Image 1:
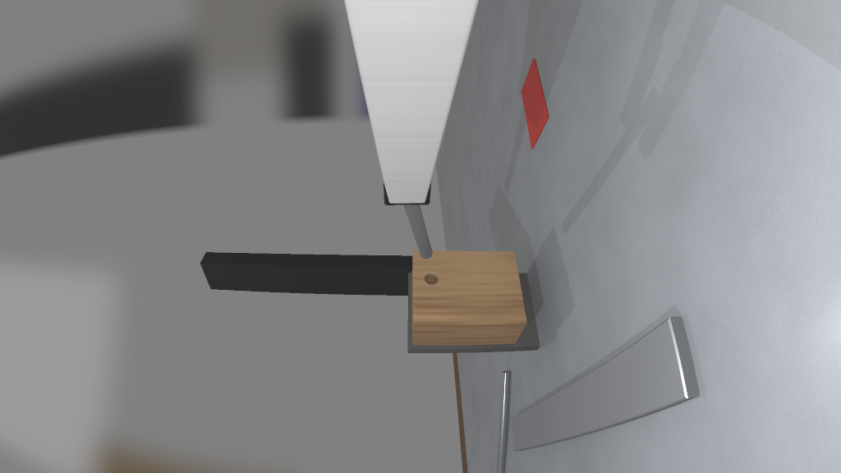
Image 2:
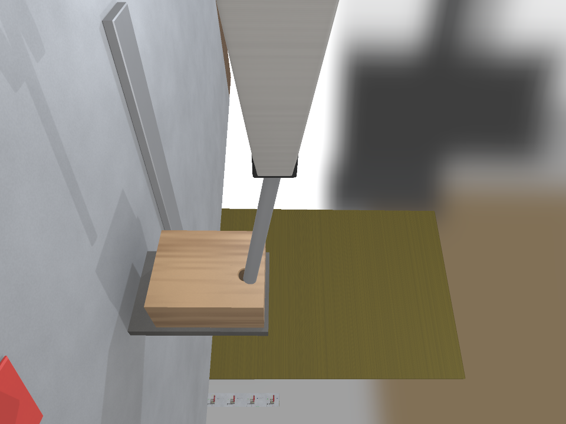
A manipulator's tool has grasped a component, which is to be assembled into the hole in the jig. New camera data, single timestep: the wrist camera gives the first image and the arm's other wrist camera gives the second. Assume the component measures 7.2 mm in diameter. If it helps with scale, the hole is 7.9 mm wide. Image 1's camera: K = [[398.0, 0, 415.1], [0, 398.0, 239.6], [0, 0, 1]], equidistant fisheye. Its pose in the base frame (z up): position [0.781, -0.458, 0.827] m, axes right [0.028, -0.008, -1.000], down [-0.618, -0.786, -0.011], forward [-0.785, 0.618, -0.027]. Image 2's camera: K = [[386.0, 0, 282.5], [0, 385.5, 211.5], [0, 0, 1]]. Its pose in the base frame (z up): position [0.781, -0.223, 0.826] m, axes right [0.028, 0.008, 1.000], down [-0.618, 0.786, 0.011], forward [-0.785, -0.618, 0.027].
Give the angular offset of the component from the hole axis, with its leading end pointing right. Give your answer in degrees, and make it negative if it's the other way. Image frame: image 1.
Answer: +9

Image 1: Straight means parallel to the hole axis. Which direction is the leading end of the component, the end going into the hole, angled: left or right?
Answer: right

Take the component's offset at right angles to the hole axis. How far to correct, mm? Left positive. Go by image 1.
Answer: -4.4 mm

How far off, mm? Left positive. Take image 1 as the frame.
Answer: 4.4 mm

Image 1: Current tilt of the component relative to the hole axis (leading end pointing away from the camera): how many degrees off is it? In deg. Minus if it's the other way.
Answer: +14

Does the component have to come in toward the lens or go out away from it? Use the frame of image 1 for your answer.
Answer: in

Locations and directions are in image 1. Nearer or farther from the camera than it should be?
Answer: farther
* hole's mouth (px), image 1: [431, 278]
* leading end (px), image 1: [426, 253]
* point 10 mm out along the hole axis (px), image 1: [432, 268]
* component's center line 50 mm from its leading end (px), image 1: [413, 210]
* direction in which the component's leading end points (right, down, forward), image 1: [0.14, 0.42, 0.89]
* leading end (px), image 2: [249, 279]
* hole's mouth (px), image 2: [245, 274]
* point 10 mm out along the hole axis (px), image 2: [244, 265]
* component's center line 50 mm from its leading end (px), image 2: [265, 206]
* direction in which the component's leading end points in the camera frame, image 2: [-0.20, 0.76, 0.61]
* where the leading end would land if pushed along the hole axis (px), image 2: [250, 289]
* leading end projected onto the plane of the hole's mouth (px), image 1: [425, 265]
